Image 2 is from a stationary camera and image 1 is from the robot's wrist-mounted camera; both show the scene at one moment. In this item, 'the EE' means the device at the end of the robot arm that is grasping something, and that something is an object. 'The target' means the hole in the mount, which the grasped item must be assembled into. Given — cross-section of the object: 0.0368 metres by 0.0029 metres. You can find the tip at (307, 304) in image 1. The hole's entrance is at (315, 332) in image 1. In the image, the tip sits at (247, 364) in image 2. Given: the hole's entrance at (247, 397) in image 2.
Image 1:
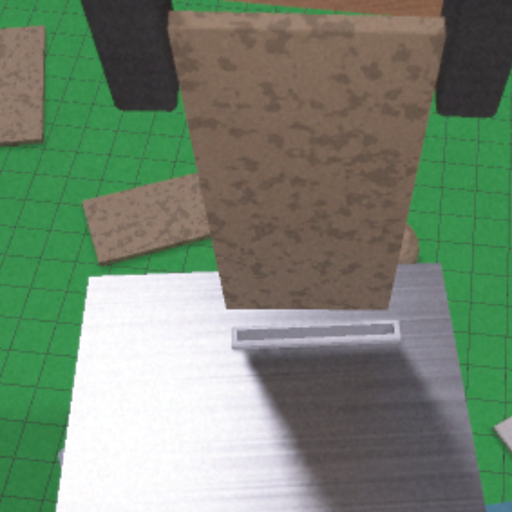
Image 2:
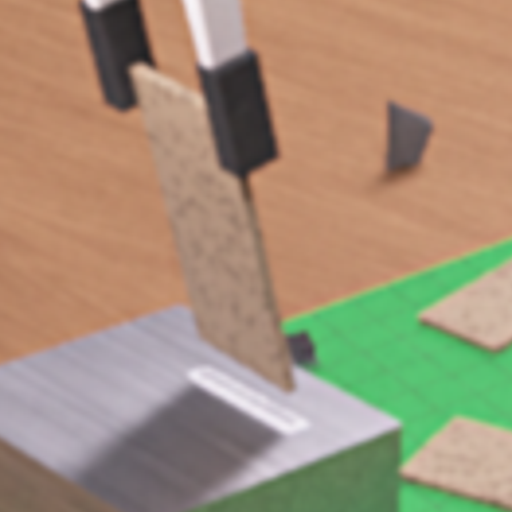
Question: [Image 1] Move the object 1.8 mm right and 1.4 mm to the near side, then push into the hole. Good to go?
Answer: Not yet. Tilt the object's back end 14.4° to the far side, pivoting on its tip. Turn it 2.8° counterclockwise, as seen from its back end. Then make that move, and guide it straight in.
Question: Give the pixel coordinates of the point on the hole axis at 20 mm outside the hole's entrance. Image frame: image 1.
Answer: (314, 271)
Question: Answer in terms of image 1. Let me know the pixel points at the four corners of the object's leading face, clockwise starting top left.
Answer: (226, 297), (387, 299), (387, 310), (226, 309)
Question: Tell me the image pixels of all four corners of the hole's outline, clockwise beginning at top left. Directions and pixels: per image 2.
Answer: (195, 373), (206, 369), (301, 422), (291, 426)
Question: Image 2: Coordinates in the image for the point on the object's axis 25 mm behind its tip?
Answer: (228, 283)
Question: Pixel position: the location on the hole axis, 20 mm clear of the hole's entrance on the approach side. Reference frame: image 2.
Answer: (247, 325)
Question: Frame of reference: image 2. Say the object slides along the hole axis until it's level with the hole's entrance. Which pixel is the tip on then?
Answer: (247, 393)
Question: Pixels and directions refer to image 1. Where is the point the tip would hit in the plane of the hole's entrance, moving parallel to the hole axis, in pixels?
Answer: (308, 327)
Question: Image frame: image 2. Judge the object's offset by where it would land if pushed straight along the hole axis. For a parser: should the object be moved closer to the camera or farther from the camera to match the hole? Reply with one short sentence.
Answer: It should be moved closer to the camera.
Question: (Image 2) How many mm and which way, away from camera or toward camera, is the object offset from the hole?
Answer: 2.3 mm away from the camera.
